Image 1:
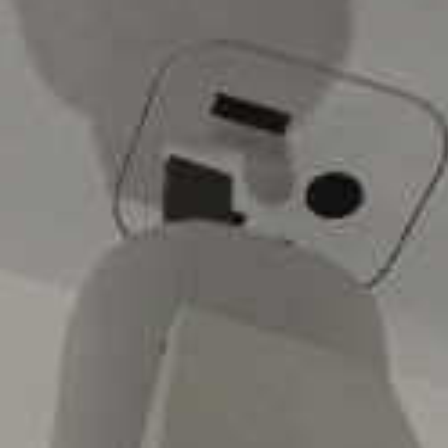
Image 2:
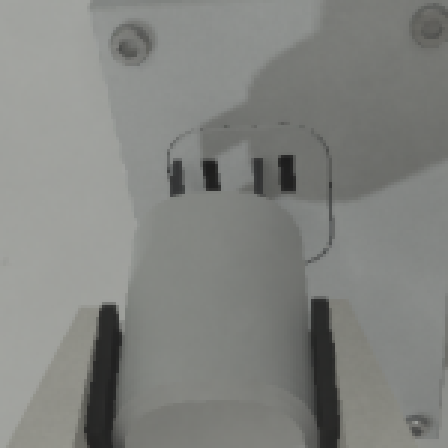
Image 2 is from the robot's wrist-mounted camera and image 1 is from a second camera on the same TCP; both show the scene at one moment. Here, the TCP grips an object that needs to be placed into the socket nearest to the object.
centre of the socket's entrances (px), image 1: (278, 180)
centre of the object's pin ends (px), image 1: (222, 236)
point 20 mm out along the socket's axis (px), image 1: (281, 316)
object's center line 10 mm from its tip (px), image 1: (222, 299)
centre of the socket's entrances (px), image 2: (252, 201)
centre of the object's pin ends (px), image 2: (219, 200)
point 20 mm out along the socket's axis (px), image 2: (245, 278)
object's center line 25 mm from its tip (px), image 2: (218, 301)
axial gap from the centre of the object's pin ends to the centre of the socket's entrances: 4.9 mm
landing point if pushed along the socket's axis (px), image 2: (222, 182)
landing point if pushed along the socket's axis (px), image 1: (223, 204)
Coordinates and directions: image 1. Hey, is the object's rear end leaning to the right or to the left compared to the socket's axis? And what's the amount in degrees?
1° right
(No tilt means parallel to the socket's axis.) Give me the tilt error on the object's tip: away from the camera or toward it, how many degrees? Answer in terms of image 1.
Away from the camera, 4°
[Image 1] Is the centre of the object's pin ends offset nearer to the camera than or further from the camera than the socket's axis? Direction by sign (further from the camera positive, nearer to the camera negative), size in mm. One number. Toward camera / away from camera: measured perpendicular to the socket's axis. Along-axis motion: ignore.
3.1
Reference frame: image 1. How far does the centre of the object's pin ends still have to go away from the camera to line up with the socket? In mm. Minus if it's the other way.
-3.1
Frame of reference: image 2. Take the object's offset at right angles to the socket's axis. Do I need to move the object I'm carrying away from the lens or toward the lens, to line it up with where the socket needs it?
I need to move it away from the lens.
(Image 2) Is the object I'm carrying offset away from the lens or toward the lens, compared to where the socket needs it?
It's offset toward the lens.
